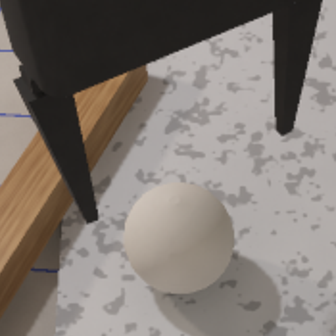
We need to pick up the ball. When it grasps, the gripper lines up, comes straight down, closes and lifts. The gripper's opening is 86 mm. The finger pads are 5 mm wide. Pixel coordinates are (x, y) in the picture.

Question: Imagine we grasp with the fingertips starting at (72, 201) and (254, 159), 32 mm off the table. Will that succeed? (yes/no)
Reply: no
